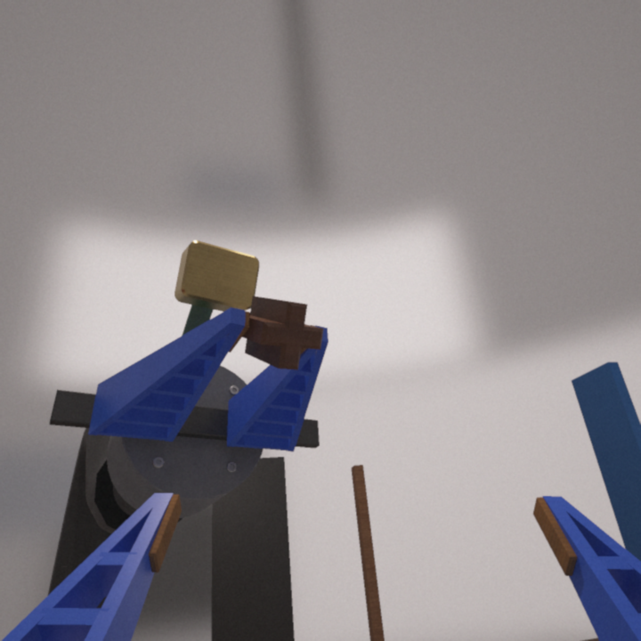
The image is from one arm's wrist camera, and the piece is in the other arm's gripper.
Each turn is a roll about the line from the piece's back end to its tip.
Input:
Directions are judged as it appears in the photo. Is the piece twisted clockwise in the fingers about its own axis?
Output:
no

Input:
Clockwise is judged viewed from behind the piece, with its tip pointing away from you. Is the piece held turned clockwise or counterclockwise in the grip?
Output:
clockwise
